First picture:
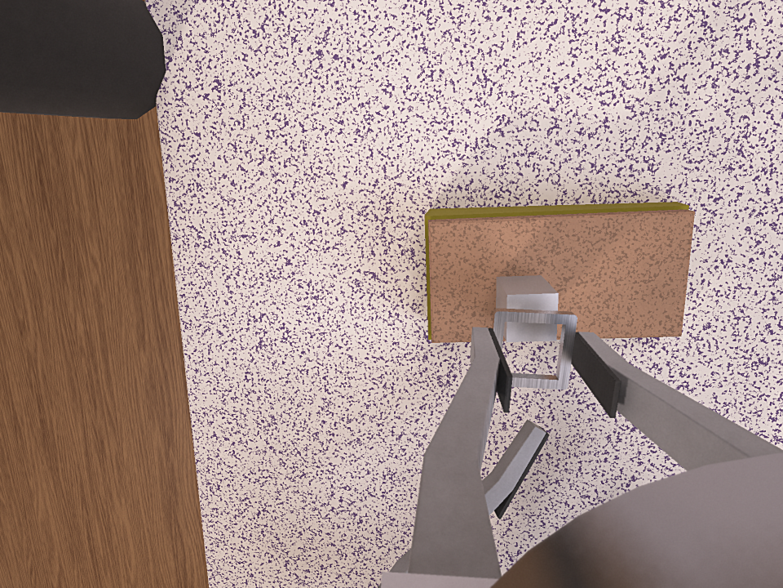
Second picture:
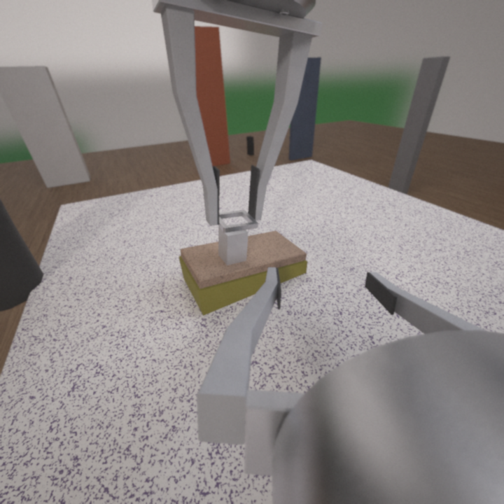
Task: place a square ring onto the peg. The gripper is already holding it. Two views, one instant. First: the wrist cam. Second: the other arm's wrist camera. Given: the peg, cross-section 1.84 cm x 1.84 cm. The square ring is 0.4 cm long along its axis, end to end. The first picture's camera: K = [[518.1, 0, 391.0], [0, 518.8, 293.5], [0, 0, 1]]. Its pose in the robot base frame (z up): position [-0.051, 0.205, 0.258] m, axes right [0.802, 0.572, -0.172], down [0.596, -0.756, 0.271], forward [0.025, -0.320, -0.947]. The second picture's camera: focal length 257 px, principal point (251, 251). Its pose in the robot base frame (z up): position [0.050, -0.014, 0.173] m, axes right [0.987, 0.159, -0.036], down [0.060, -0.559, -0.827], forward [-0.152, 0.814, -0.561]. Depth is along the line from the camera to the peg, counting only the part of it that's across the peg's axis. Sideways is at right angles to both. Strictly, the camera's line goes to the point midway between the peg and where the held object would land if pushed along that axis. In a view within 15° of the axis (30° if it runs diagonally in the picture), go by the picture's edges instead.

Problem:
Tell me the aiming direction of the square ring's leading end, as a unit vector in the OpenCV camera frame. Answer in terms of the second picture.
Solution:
[-0.06, 0.85, 0.52]

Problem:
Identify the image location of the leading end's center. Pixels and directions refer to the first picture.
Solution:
(529, 346)

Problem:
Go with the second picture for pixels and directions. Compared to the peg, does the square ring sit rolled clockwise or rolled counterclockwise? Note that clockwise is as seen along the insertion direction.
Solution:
clockwise

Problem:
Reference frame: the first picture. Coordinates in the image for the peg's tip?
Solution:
(532, 318)

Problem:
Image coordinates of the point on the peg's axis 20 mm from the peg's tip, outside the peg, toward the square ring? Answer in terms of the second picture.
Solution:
(234, 206)

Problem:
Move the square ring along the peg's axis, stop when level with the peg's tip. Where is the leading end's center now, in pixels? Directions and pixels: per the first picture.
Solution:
(524, 337)

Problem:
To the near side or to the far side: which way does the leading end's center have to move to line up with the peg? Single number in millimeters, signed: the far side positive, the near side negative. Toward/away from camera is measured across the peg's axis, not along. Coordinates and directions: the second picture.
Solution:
8

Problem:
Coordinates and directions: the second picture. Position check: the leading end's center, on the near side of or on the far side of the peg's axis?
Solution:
near side

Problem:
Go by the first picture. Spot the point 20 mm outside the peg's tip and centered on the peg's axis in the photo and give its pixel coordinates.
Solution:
(544, 337)

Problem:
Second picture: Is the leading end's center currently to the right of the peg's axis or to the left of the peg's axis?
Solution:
right

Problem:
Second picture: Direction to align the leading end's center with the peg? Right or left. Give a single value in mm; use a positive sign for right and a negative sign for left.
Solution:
-1

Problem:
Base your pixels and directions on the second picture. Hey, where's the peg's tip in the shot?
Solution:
(233, 229)

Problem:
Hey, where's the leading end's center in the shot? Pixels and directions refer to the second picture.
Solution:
(234, 223)

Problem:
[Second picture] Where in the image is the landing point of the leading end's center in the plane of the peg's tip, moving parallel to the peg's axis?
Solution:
(234, 233)

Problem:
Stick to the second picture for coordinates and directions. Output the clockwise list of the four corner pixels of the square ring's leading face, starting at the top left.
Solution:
(212, 218), (244, 214), (258, 228), (223, 233)
